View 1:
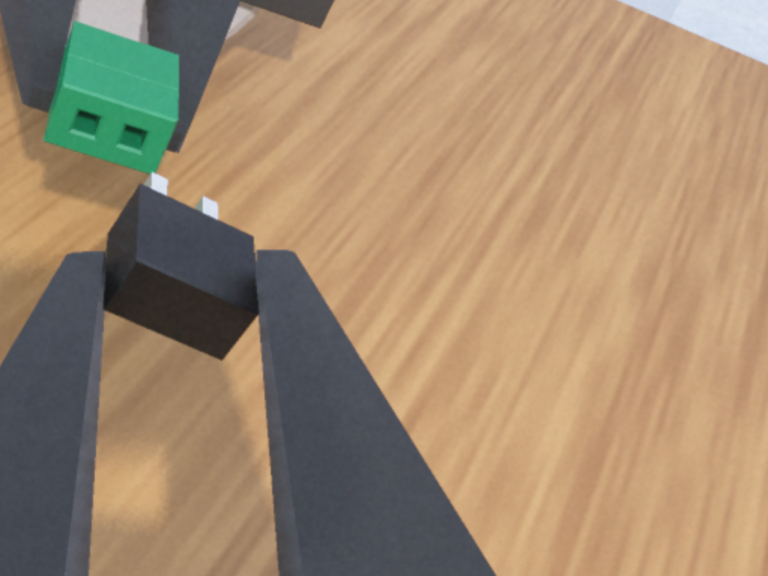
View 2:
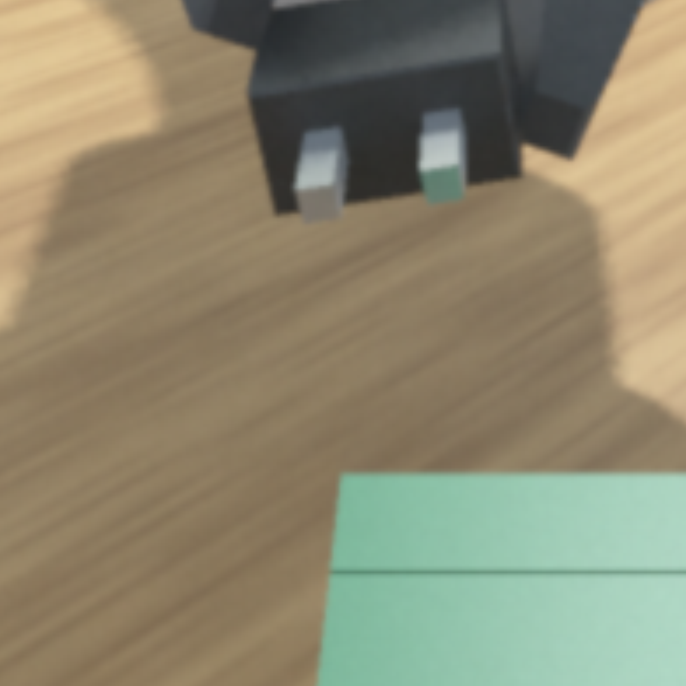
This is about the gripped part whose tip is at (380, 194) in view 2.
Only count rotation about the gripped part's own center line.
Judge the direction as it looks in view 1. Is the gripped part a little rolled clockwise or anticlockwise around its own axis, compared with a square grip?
clockwise
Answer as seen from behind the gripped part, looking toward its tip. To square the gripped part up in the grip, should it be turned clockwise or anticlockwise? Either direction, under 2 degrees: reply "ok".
anticlockwise
